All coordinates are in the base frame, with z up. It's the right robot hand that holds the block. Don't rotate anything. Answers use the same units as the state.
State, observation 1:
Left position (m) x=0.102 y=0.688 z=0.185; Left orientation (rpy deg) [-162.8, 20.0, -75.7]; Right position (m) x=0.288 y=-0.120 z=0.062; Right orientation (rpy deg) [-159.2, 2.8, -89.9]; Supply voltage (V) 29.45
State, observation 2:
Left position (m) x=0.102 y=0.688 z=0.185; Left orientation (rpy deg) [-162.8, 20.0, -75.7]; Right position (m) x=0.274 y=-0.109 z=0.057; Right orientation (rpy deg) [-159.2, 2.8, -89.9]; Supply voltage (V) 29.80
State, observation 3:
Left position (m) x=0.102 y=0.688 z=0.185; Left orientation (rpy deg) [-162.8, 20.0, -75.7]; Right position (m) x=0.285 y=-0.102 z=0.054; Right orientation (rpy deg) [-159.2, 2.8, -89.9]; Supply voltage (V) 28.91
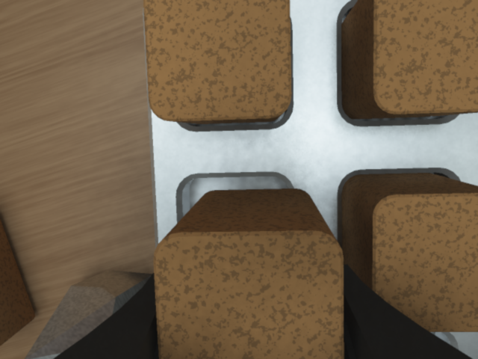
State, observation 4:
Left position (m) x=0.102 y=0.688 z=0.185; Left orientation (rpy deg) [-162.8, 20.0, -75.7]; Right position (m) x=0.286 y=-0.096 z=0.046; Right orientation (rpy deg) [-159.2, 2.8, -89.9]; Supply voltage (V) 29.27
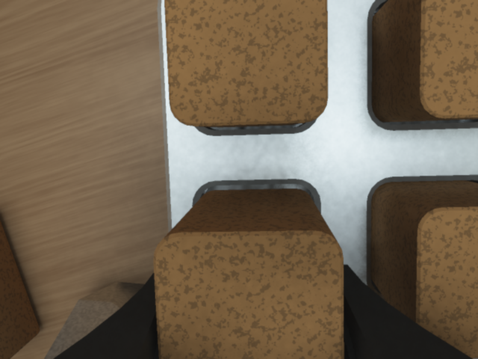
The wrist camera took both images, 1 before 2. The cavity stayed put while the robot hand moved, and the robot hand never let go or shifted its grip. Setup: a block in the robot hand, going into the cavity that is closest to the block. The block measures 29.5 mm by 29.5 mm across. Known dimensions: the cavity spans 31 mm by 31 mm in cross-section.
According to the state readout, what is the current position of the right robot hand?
x=0.286 y=-0.096 z=0.046

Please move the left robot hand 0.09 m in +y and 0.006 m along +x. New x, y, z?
x=0.108 y=0.778 z=0.185

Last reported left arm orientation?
[-162.8, 20.0, -75.7]
